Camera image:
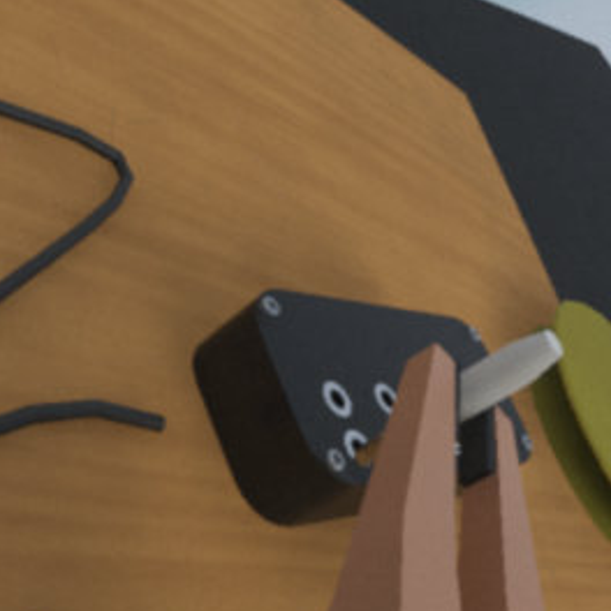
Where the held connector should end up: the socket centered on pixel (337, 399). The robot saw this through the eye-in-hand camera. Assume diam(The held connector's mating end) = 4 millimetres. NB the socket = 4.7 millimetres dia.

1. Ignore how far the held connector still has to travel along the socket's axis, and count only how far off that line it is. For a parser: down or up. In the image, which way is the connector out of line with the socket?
down
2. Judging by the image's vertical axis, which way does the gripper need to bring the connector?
Up
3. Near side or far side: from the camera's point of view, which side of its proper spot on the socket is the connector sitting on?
Near side
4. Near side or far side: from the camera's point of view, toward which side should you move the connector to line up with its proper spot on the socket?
Far side
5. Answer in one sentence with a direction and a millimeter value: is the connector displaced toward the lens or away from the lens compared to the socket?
It is displaced 13 mm toward the lens.
